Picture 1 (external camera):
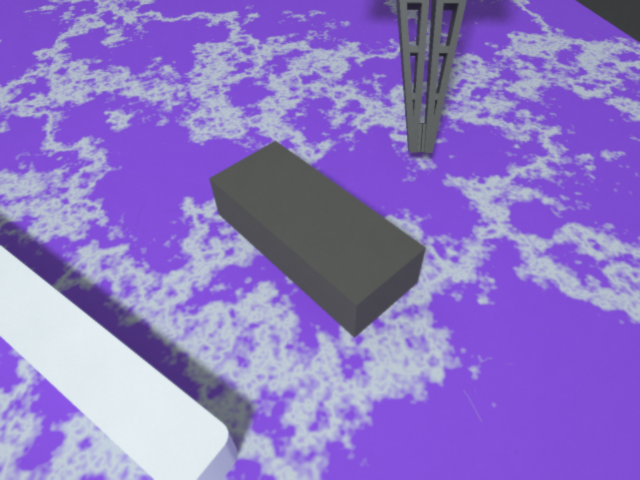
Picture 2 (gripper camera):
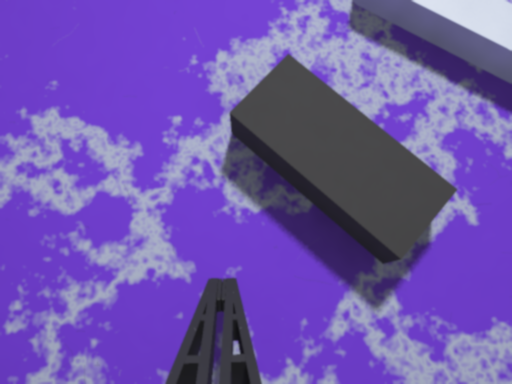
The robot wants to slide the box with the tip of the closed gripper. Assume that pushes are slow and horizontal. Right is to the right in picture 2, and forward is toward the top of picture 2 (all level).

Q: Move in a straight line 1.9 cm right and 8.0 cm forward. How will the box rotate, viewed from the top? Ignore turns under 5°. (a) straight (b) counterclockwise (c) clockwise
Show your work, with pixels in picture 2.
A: The push goes from [222, 284] to [268, 105].
In picture 2, it goes mostly up.
The center of mass is at [335, 159].
The push's line passes left of the center of mass.
Pushing up, left of the center of mass, turns it clockwise.
Answer: c

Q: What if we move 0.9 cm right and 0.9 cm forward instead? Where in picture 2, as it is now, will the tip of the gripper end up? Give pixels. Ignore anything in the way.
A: [245, 261]
